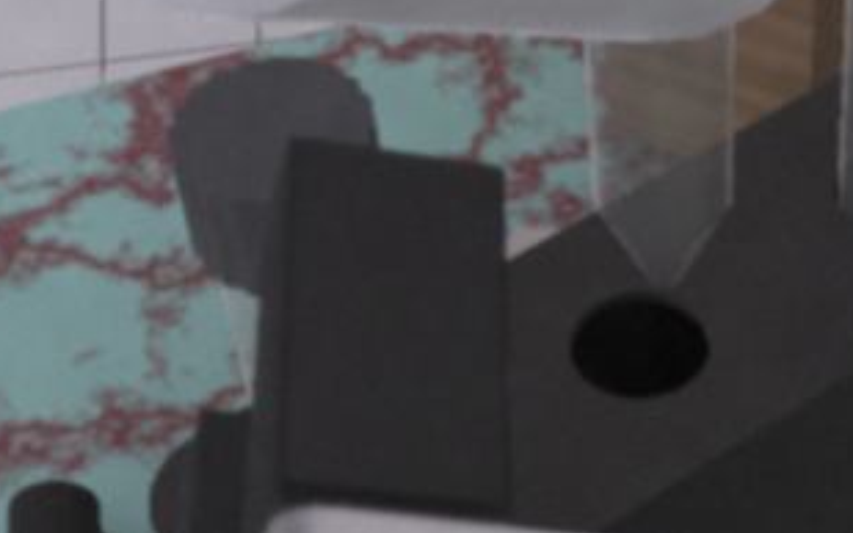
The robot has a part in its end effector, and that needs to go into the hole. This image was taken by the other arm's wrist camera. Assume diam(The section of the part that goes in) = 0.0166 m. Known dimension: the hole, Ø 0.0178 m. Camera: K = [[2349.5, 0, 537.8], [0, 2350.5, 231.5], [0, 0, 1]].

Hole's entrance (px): (639, 344)
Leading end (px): (664, 275)
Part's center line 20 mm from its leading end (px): (661, 159)
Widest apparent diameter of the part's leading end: 34 px
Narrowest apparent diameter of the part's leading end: 25 px
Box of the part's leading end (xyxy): [648, 262, 681, 287]
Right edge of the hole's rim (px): (710, 341)
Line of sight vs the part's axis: 42 degrees
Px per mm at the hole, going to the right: 8.0
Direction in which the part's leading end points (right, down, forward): [0.06, 0.68, 0.73]
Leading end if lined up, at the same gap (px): (636, 284)
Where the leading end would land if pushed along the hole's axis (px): (666, 334)
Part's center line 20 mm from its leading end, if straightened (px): (661, 159)

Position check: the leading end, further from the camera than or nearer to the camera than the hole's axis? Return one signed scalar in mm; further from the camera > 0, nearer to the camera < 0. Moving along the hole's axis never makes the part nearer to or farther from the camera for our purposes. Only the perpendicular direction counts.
1.4
